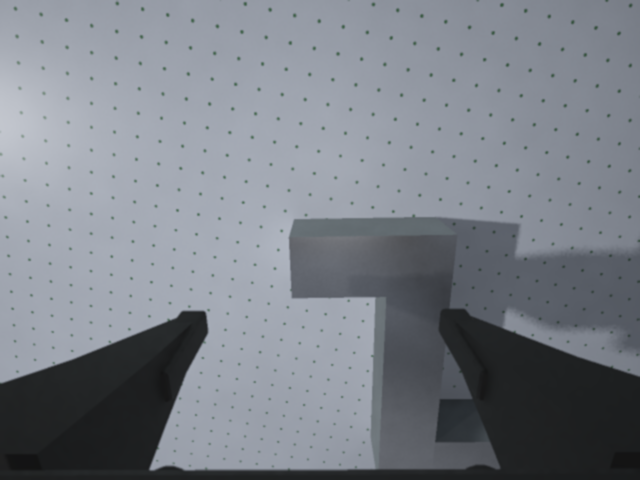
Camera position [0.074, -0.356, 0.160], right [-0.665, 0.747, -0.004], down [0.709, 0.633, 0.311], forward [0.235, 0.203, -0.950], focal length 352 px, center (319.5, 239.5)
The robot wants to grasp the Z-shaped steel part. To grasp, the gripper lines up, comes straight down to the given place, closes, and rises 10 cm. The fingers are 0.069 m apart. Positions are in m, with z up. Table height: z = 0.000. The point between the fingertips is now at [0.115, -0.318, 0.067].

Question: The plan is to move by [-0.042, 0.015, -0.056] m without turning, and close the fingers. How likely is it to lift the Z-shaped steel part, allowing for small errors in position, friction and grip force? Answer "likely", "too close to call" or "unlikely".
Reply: unlikely

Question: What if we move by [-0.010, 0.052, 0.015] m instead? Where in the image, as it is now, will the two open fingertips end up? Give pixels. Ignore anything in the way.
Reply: [361, 433] and [607, 432]

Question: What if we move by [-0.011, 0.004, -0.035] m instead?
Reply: [260, 261] and [437, 259]

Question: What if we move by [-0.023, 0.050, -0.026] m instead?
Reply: [370, 324] and [551, 322]

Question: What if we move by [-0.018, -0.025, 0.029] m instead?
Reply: [113, 266] and [468, 263]

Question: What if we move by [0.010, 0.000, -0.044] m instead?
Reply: [225, 282] and [388, 281]

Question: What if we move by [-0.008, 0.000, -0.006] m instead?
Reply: [229, 294] and [451, 292]

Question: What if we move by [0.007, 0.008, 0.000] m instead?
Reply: [213, 351] and [437, 350]

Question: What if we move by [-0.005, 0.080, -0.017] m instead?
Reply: [396, 411] and [575, 411]
